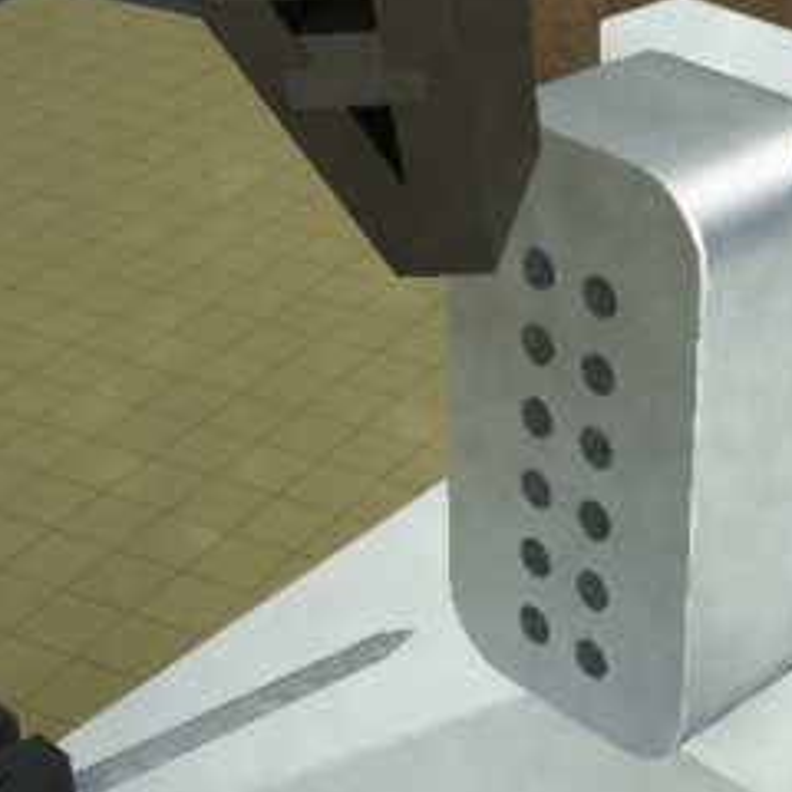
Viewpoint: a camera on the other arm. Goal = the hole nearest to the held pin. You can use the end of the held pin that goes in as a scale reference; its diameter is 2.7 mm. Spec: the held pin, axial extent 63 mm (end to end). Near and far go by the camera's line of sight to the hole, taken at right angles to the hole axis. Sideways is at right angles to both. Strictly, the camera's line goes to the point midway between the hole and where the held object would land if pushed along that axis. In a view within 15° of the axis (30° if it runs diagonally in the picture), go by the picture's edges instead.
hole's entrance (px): [594, 520]
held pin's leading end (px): [413, 631]
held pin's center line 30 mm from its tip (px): [168, 745]
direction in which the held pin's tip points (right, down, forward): [0.68, -0.22, 0.69]
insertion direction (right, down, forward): [0.66, -0.27, 0.70]
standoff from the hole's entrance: 27.5 mm
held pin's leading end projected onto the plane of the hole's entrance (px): [595, 530]
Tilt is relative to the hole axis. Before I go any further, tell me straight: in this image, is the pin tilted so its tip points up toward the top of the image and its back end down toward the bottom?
No
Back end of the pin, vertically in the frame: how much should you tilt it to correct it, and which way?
3°, down
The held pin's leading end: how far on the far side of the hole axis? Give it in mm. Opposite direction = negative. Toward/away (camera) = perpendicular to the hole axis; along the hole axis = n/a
0.6
